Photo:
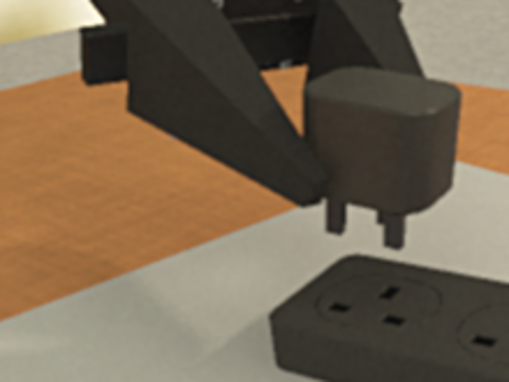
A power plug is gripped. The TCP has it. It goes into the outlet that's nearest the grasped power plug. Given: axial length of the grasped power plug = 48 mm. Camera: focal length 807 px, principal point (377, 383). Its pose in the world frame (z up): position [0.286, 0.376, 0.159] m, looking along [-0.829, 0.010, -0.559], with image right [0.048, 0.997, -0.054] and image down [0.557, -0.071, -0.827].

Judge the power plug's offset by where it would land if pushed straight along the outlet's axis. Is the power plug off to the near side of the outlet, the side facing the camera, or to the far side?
far

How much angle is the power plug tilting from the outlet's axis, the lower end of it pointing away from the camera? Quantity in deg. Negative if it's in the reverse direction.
1.6

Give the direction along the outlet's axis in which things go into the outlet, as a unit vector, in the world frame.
[0.00, 0.00, -1.00]

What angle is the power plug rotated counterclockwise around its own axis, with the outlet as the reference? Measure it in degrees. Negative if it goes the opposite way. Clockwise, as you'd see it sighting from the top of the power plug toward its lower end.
3.6

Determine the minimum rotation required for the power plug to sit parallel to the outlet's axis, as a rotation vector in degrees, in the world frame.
[5, -2, 0]
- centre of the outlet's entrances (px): (378, 301)
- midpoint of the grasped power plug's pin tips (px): (376, 229)
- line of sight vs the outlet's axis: 61.7°
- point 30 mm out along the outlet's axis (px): (374, 223)
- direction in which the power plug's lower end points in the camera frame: [-0.04, 0.81, 0.58]
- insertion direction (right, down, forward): [0.05, 0.83, 0.56]
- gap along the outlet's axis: 26 mm
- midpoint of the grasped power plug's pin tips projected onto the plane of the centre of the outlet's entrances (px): (380, 295)
